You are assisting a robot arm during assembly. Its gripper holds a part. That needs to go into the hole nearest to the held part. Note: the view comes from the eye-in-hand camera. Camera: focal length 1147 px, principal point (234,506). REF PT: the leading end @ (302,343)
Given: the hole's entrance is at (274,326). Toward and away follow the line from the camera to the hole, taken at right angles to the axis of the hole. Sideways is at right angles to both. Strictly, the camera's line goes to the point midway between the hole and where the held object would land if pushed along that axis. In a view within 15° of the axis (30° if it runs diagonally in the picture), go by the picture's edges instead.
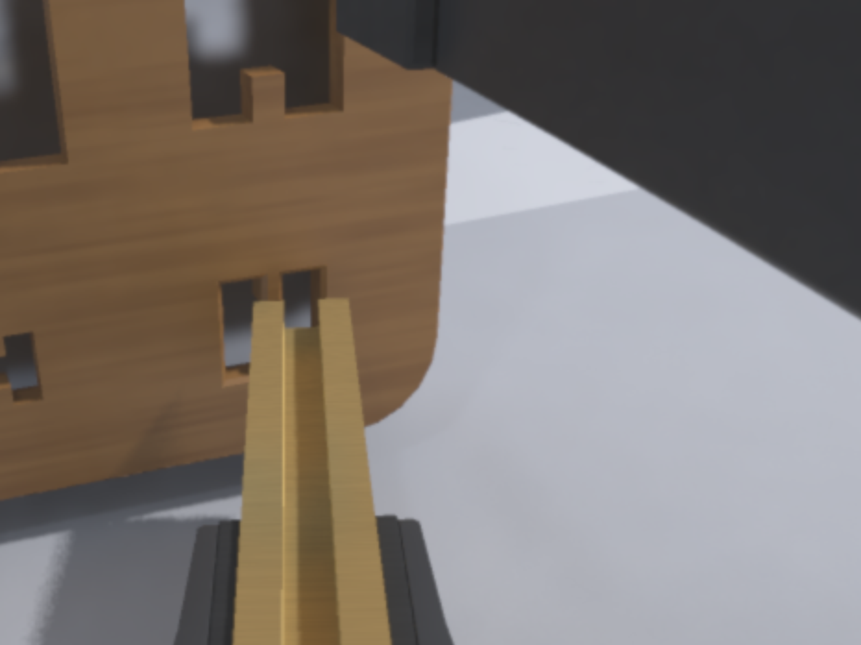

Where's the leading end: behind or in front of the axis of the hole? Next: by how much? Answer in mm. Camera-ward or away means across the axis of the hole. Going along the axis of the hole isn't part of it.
Behind, 2 mm

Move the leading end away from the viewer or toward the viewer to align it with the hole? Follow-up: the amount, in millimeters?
Toward, 2 mm

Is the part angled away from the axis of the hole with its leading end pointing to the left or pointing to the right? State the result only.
Right

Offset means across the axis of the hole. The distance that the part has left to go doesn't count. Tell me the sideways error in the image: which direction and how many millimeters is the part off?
Right, 1 mm

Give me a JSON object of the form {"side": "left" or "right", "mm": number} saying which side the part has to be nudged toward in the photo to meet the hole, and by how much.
{"side": "left", "mm": 1}

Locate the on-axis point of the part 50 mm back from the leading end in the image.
(308,541)

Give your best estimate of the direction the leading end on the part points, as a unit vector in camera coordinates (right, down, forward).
[0.04, -0.53, 0.85]

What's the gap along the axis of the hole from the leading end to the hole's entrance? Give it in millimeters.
5 mm

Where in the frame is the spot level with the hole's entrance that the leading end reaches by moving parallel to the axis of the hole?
(290,329)

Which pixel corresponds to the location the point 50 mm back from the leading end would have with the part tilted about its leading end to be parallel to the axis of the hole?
(466,529)

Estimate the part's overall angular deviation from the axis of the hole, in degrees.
20 deg
